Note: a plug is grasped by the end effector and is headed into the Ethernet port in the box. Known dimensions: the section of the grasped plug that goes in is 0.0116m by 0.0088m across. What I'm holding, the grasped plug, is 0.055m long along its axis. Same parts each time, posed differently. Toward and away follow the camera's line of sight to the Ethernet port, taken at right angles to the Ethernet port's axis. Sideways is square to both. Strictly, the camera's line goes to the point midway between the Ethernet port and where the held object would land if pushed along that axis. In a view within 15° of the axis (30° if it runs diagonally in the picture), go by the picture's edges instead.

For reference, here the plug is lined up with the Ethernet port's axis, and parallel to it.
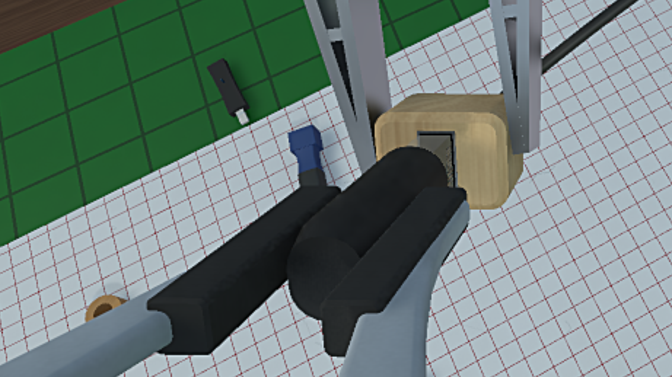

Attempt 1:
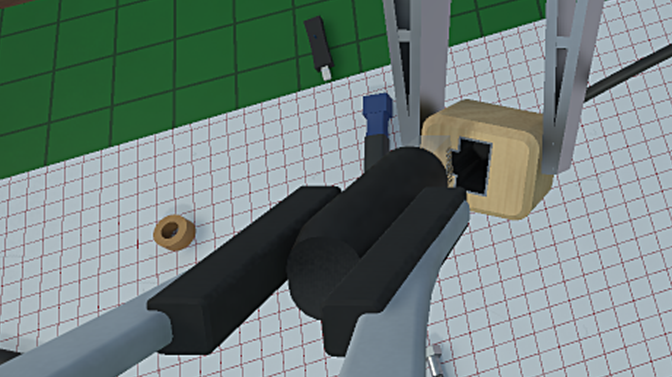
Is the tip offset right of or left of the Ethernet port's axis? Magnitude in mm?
2 mm left
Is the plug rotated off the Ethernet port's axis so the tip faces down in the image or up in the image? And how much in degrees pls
2° up
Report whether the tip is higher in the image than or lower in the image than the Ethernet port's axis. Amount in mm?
5 mm higher

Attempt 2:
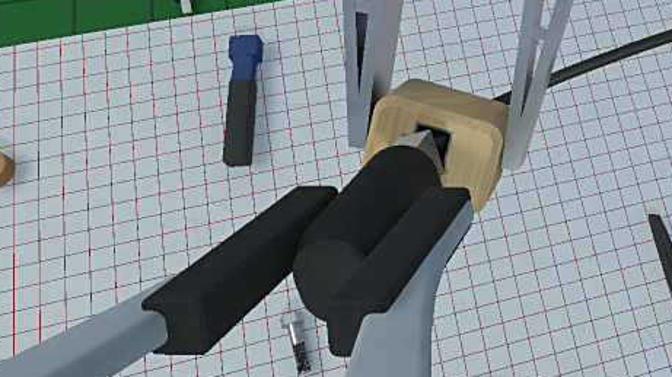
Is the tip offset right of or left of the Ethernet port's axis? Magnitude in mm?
0 mm
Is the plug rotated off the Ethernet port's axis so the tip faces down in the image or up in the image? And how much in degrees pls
1° up
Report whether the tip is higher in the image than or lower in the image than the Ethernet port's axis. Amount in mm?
0 mm

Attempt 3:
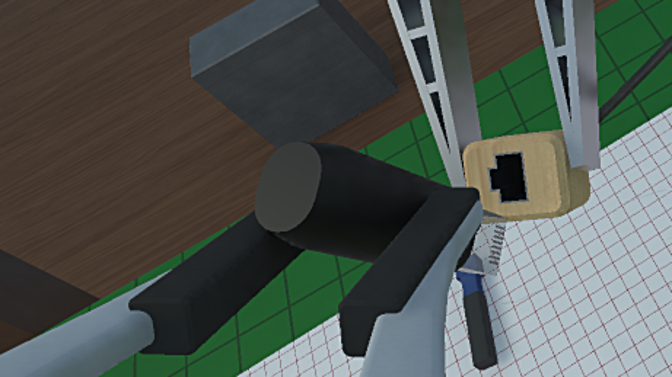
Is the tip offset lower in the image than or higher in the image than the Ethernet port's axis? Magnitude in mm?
12 mm lower
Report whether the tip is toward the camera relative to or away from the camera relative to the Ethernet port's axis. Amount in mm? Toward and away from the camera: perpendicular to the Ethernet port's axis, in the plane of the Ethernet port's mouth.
8 mm toward

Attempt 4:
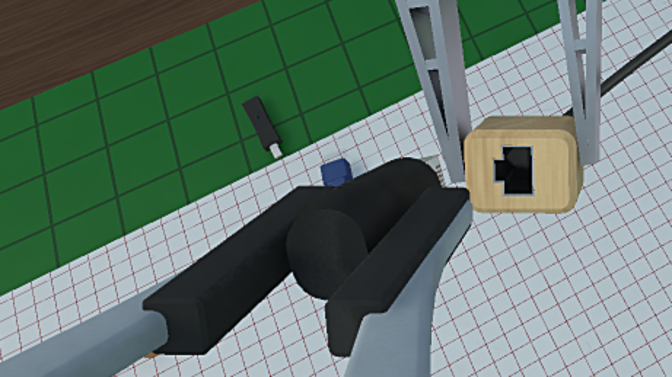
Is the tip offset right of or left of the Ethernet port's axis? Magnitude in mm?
13 mm left
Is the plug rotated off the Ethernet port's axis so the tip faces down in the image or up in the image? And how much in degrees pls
6° down
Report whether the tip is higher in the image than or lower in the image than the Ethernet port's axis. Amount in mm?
5 mm higher

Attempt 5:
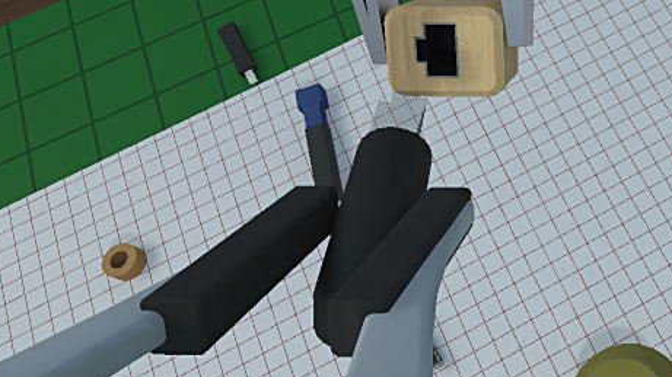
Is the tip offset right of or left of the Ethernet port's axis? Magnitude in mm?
1 mm left
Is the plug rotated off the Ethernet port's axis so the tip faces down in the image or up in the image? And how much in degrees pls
19° up
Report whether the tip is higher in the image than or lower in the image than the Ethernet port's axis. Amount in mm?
9 mm lower

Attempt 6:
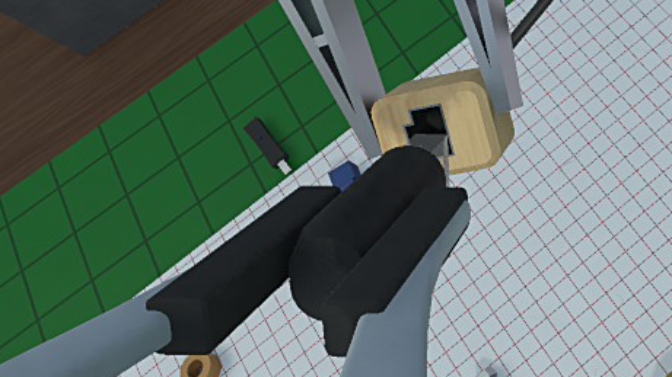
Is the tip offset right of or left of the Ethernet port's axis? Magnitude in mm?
6 mm right
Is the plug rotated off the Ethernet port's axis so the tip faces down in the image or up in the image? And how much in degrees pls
0°
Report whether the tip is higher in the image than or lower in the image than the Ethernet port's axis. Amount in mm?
0 mm

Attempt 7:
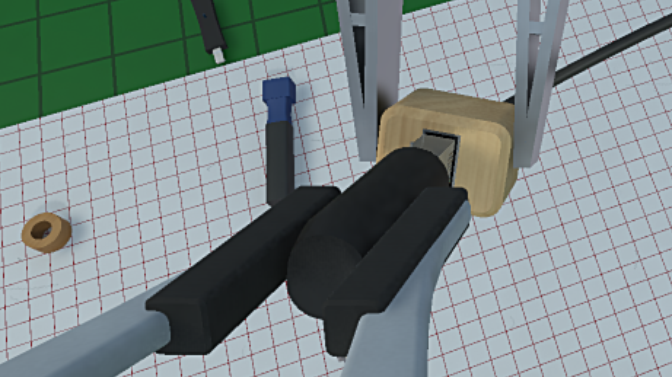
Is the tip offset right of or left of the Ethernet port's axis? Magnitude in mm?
0 mm
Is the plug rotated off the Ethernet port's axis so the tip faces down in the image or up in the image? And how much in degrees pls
0°
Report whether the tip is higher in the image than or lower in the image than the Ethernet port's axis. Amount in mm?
0 mm
